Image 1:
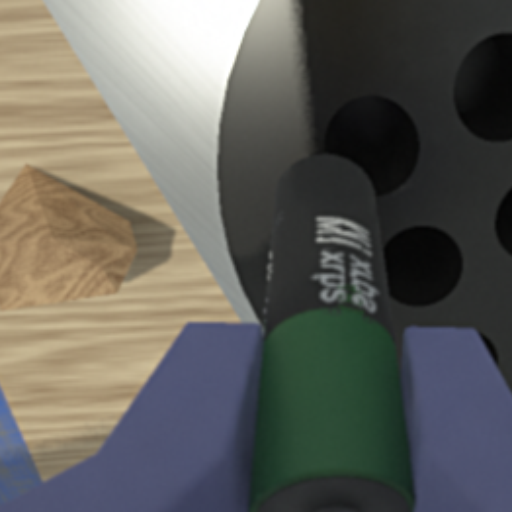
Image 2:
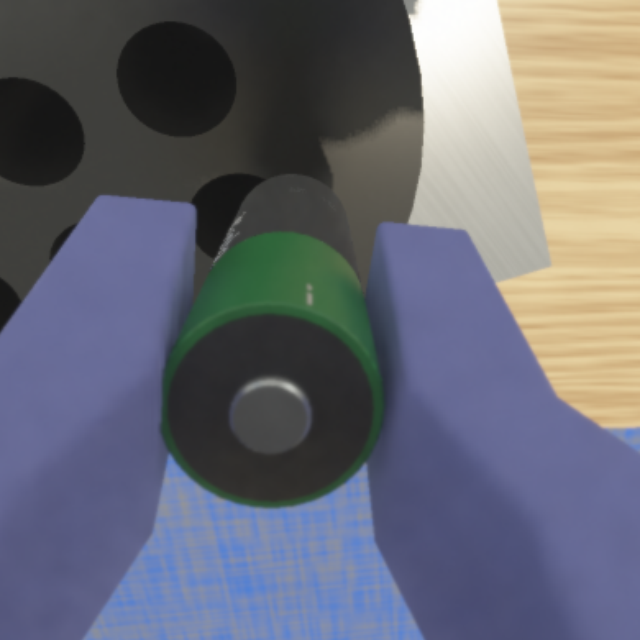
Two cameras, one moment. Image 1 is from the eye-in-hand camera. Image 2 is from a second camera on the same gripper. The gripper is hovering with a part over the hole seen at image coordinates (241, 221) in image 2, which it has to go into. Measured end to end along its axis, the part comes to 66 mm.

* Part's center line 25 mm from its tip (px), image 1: (327, 286)
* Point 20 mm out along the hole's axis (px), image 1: (376, 171)
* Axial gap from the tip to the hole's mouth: 14 mm
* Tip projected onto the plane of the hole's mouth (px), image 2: (293, 192)
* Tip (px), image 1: (325, 200)
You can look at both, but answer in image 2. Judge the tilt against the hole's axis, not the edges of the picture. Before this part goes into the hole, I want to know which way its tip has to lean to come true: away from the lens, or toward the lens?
Toward the lens
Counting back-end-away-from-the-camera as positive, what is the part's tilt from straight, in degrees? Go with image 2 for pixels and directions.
-15 degrees
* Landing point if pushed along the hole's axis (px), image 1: (327, 181)
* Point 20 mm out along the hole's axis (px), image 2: (233, 280)
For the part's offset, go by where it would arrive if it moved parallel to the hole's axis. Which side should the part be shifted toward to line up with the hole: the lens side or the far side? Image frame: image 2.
the far side
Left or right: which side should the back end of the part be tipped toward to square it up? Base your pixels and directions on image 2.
Right
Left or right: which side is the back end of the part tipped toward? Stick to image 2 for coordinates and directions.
Left
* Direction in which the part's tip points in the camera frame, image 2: [-0.05, -0.27, 0.96]
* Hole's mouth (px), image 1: (372, 148)
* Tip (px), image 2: (292, 229)
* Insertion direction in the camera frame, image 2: [-0.06, -0.52, 0.85]
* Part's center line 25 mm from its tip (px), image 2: (287, 271)
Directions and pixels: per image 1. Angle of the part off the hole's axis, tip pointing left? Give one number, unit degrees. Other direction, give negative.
+2
